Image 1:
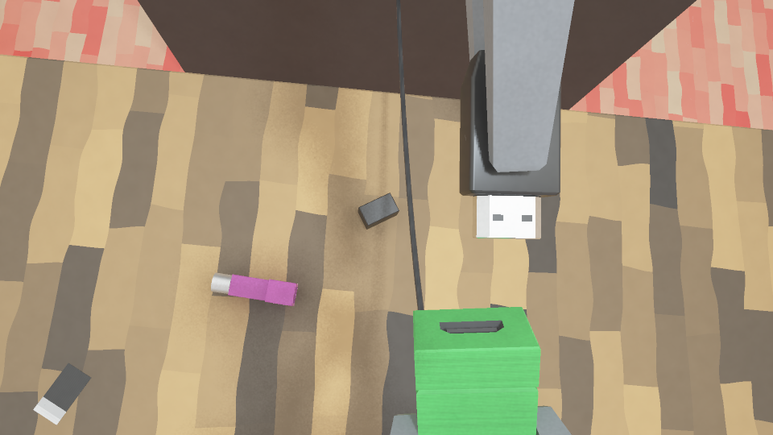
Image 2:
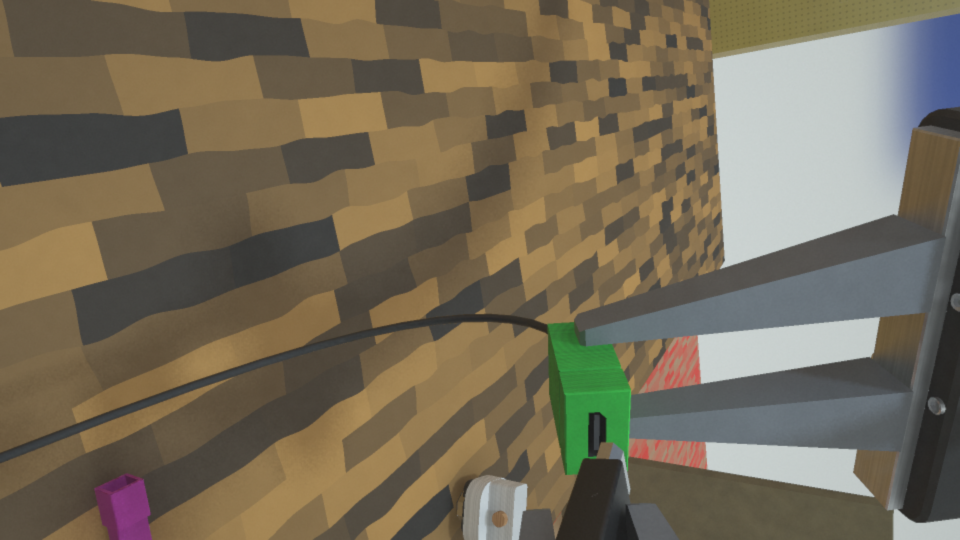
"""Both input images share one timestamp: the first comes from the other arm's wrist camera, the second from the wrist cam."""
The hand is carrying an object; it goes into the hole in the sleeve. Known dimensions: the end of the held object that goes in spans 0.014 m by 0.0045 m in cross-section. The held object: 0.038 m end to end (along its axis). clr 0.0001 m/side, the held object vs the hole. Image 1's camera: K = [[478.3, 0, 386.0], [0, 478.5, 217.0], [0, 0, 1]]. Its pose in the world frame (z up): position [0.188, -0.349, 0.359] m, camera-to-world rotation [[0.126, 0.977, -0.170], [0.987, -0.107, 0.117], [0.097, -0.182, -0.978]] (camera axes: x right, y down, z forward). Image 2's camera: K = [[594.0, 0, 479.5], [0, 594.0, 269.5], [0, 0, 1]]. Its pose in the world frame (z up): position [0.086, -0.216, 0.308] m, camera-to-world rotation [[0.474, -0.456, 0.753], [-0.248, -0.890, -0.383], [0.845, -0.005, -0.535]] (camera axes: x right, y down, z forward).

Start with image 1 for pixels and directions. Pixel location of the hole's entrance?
(471, 327)
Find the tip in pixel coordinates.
(508, 238)
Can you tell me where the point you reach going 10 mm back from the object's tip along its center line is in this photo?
(508, 190)
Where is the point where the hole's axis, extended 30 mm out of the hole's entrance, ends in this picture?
(471, 199)
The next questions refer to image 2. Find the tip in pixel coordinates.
(616, 469)
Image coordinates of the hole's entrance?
(597, 434)
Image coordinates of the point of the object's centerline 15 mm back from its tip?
(604, 516)
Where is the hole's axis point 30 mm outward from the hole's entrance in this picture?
(624, 526)
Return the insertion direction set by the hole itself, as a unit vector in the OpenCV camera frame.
[-0.01, -0.39, 0.92]
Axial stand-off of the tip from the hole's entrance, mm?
21.2 mm
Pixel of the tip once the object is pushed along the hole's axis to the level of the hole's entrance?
(598, 410)
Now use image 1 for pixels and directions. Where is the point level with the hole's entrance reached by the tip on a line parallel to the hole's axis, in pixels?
(505, 326)
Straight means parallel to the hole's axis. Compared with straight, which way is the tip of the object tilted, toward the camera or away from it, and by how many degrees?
Toward the camera, 22°
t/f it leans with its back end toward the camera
false
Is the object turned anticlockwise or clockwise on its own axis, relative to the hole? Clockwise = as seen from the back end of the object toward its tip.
anticlockwise
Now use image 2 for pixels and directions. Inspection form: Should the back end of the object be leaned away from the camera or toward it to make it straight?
The back end should be leaned 9° away from the camera.
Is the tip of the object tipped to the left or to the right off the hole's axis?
right
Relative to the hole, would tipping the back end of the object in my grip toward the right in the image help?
Yes
